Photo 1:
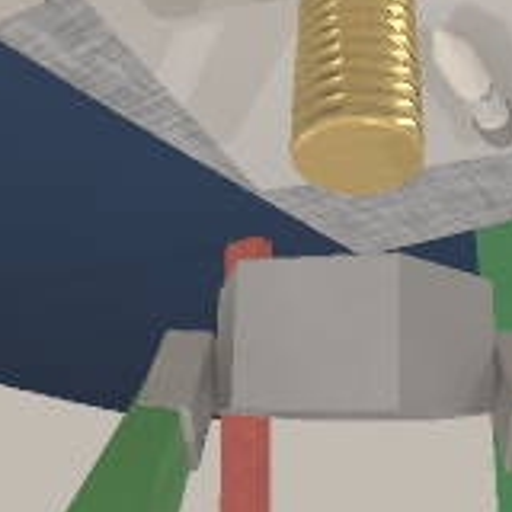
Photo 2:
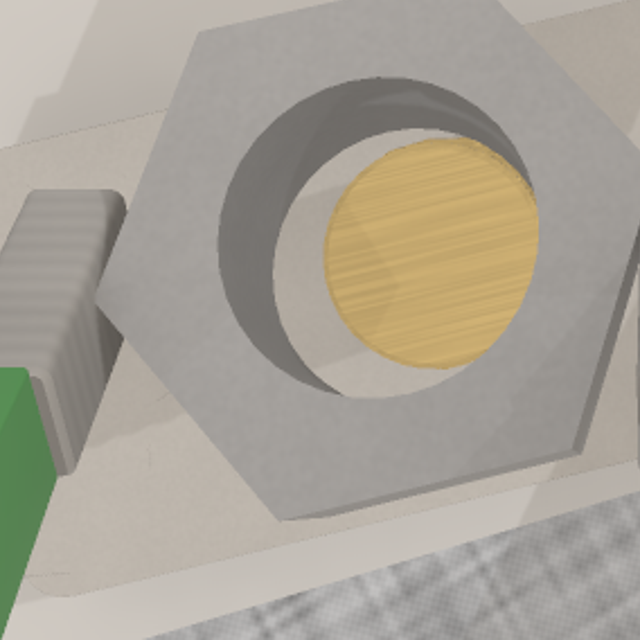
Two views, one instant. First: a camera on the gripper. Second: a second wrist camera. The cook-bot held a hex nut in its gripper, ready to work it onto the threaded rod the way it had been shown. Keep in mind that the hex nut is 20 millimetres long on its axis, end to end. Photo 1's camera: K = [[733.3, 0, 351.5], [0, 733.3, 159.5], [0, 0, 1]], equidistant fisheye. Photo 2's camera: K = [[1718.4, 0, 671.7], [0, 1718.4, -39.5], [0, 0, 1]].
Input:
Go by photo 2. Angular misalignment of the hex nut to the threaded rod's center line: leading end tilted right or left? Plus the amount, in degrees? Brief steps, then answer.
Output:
Leading end at [413, 266]
20 mm back along its center line: [379, 233]
If it were straight, that would be at [374, 287]
The difference has a component of 3.0 px right
At about 12.88 px/mm, that's 3.0 / 12.88 = 0.2 mm
Its back end leans asin(0.2 / 20) = 1° that way, so its leading end points left
=> 1 degree left
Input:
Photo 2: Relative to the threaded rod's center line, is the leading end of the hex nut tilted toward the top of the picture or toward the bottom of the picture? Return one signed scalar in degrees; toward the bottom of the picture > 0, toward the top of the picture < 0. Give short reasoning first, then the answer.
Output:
Leading end at [413, 266]
20 mm back along its center line: [379, 233]
If it were straight, that would be at [374, 287]
The difference has a component of 53.2 px toward the top of the picture
At about 13.04 px/mm, that's 53.2 / 13.04 = 4.1 mm
Its back end leans asin(4.1 / 20) = 12° that way, so its leading end points toward the bottom of the picture
=> +12
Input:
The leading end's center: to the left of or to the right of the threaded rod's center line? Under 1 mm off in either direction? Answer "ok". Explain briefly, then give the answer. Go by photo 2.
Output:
Leading end at [413, 266], threaded rod at [434, 255]
Gap along the axis ≈ 23.1 mm
Pushed straight on, it lands at [447, 247]
Its miss has a component of 12.9 px right
Scale that way ≈ 9.77 px/mm
Offset = 12.9 / 9.77 = 1.3 mm
=> right
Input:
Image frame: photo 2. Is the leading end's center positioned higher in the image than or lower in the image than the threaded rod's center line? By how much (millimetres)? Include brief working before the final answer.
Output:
Leading end at [413, 266], threaded rod at [434, 255]
Gap along the axis ≈ 23.1 mm
Pushed straight on, it lands at [447, 247]
Its miss has a component of 8.2 px toward the top of the picture
Scale that way ≈ 9.88 px/mm
Offset = 8.2 / 9.88 = 0.8 mm
=> 0.8 mm higher
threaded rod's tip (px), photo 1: [357, 161]
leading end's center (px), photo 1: [349, 286]
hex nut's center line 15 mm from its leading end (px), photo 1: [348, 381]
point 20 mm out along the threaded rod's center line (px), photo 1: [358, 266]
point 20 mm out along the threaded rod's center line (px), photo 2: [403, 272]
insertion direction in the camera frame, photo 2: [0.00, 0.09, 1.00]
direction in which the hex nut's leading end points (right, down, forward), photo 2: [-0.01, 0.29, 0.96]
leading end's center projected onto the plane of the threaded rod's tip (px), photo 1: [350, 164]
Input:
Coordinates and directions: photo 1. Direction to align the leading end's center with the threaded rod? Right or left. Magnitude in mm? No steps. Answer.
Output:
1.3 mm right
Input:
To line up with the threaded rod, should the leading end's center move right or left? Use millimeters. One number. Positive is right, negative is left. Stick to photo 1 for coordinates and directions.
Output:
+1.3
